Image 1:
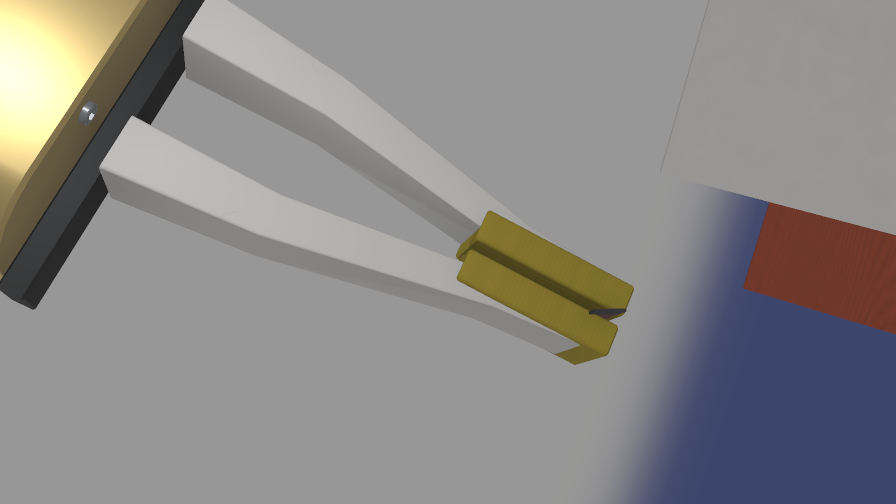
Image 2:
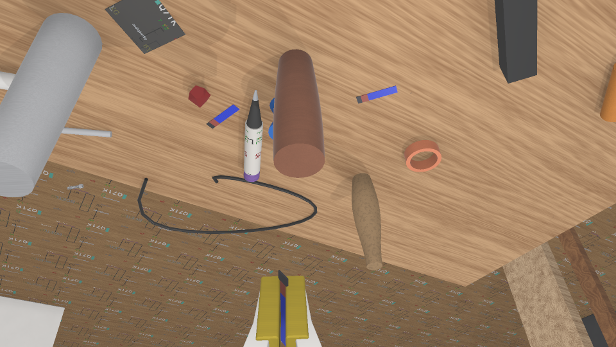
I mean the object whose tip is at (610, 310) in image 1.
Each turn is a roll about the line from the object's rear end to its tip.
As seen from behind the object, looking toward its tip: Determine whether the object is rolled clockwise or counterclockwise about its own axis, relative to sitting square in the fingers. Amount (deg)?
Clockwise, 28 deg
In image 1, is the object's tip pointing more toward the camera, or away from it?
Toward
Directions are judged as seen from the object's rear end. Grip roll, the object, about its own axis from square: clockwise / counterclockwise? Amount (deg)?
Clockwise, 28 deg
